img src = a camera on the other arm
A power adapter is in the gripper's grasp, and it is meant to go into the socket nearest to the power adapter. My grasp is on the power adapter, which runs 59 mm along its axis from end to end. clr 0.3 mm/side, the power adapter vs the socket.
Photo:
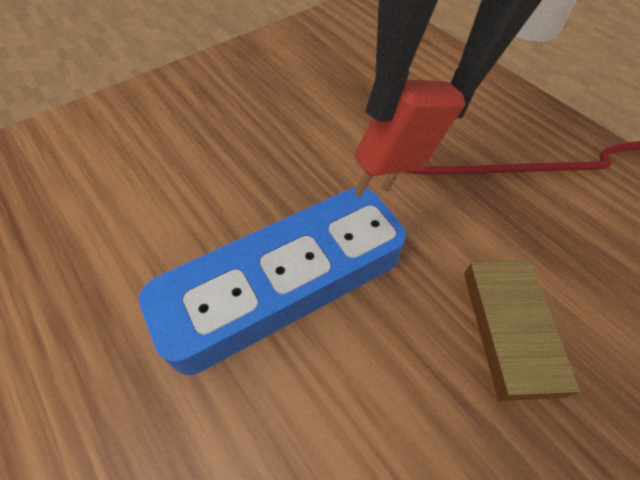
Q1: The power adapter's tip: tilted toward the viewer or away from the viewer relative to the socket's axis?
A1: toward
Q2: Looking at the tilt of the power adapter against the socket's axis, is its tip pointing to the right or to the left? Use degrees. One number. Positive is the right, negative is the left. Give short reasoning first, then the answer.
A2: Tip at (371, 191)
50 mm back along its center line: (421, 107)
If it were straight, that would be at (385, 112)
The difference has a component of 35.2 px to the right
At about 2.41 px/mm, that's 35.2 / 2.41 = 14.6 mm
Its top leans asin(14.6 / 50) = 17° that way, so its tip points to the left
Final answer: -17
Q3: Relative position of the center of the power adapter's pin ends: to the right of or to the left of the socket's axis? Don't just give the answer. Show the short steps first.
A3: Tip at (371, 191), socket at (362, 230)
Gap along the axis ≈ 39.7 mm
Pushed straight in, it lands at (364, 234)
Its miss has a component of 2.8 px to the right
Scale that way ≈ 1.68 px/mm
Offset = 2.8 / 1.68 = 1.7 mm
Final answer: right
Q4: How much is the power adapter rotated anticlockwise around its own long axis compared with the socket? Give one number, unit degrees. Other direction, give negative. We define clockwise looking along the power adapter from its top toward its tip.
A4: 0
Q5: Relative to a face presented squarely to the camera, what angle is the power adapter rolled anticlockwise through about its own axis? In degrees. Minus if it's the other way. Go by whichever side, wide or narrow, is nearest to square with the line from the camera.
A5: -34
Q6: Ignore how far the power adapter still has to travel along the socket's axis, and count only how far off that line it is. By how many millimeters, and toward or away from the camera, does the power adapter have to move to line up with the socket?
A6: 3.2 mm away from the camera.
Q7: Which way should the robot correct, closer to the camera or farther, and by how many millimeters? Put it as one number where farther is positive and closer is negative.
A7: +3.2 mm
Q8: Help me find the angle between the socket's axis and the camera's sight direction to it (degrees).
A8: 35
